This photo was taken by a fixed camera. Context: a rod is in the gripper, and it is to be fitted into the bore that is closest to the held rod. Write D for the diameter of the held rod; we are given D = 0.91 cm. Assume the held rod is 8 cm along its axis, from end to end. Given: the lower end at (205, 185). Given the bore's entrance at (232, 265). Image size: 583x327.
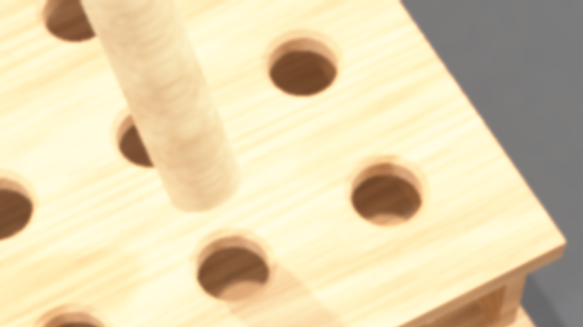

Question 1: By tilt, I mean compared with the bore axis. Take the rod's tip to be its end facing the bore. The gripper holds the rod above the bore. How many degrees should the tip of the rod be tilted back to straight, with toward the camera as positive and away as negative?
-17°

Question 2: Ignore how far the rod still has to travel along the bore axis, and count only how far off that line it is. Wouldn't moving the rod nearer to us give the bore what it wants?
Yes

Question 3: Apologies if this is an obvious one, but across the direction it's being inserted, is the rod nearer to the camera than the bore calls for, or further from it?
further

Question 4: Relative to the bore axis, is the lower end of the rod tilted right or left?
right

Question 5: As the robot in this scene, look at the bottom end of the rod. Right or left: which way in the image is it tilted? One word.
right
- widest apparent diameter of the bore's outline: 76 px
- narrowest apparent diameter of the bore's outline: 66 px
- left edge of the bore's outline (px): (194, 269)
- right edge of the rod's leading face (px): (242, 174)
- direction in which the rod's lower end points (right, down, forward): [0.26, 0.57, 0.78]
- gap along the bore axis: 13.5 mm
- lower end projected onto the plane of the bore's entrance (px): (212, 245)
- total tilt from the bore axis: 21°
